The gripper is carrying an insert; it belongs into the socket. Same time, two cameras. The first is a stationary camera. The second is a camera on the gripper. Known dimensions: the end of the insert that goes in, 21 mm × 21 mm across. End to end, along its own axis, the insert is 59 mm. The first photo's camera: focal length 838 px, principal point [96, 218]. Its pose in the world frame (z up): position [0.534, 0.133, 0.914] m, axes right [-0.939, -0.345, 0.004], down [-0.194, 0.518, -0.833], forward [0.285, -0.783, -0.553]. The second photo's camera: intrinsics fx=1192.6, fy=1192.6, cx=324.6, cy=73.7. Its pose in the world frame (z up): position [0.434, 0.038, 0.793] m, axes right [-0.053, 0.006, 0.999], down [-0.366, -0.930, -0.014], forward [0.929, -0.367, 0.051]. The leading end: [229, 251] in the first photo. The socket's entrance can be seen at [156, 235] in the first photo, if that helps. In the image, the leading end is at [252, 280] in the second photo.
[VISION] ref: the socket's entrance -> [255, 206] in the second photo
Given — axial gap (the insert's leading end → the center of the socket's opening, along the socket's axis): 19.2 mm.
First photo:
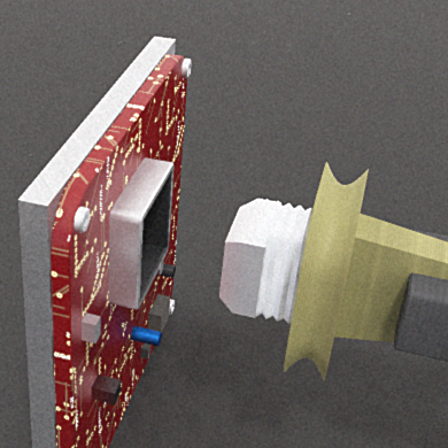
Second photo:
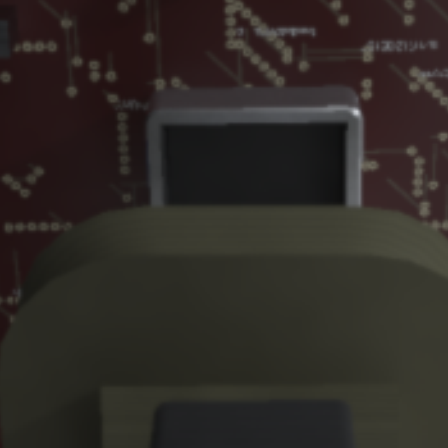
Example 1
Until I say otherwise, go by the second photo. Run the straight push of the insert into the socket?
Yes. It's lined up and straight, so slide it straight in.
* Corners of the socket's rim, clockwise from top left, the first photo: [171, 173], [166, 247], [140, 299], [143, 220]
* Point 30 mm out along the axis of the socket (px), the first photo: [272, 259]
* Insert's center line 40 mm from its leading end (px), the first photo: [395, 286]
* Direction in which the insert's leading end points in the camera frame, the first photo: [-0.94, -0.19, 0.29]
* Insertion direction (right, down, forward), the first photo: [-0.94, -0.19, 0.29]
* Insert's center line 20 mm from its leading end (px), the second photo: [252, 379]
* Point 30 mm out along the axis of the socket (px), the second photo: [254, 330]
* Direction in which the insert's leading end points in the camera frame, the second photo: [-0.05, -0.37, 0.93]
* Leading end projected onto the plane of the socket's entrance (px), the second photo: [253, 206]
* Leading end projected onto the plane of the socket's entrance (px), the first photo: [156, 236]
